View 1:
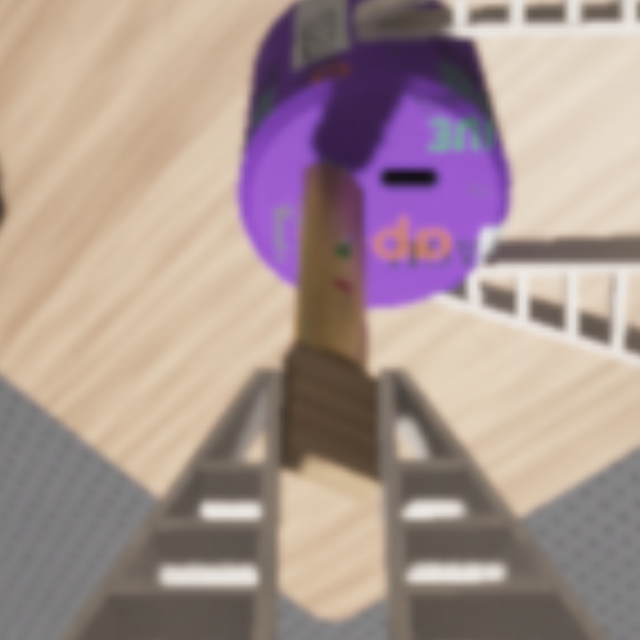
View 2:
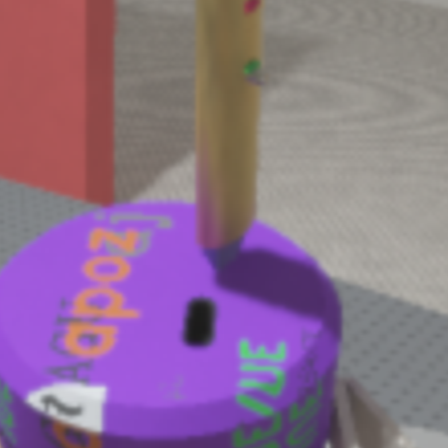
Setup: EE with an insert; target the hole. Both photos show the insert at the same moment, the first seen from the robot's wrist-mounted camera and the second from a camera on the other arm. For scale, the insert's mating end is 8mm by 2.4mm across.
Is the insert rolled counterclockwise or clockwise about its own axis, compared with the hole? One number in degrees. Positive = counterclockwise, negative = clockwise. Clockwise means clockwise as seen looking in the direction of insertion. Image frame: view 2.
-30

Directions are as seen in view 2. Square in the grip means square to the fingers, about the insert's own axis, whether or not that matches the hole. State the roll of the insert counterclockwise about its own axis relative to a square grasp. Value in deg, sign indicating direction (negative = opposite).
-30

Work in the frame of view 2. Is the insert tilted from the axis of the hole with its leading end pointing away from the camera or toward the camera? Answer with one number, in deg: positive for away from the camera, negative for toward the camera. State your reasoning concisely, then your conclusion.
Leading end at (224, 261)
30 mm back along its center line: (229, 37)
If it were straight, that would be at (232, 38)
The difference has a component of 1.5 px away from the camera
At about 3.86 px/mm, that's 1.5 / 3.86 = 0.4 mm
Its tail end leans asin(0.4 / 30) = 1° that way, so its leading end points toward the camera
Final answer: -1

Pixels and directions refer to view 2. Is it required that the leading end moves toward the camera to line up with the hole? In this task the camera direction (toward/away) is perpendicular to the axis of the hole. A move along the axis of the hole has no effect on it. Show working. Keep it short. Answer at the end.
View 2: leading end at (224, 261), hole at (200, 321)
View 1: leading end at (333, 166), hole at (409, 177)
Let g be the gap along the axis, d the offset away from view 2's camera, and s the offset to the right in view 2
s ≈ 2.7 mm
In view 2 it looks 7.5 mm out along the axis: 0.77 g + 0.64 d - 0.01 s = 7.5
In view 1 it looks -11.2 mm across the axis (right is positive): -1.0 d + 0.08 s = -11.2
Solving: g = 0.3 mm, d = 11.4 mm
Final answer: yes

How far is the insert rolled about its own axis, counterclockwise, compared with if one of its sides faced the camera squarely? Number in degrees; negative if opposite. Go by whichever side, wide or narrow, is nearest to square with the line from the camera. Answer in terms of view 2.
-33
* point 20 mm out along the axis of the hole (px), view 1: (417, 249)
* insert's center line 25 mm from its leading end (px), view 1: (332, 258)
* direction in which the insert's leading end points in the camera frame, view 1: [-0.01, -0.68, 0.73]
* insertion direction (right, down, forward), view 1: [-0.02, -0.68, 0.74]
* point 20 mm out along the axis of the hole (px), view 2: (202, 173)
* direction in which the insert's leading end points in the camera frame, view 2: [0.02, 0.69, 0.72]
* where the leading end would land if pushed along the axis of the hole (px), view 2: (224, 262)
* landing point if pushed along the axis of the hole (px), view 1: (333, 165)
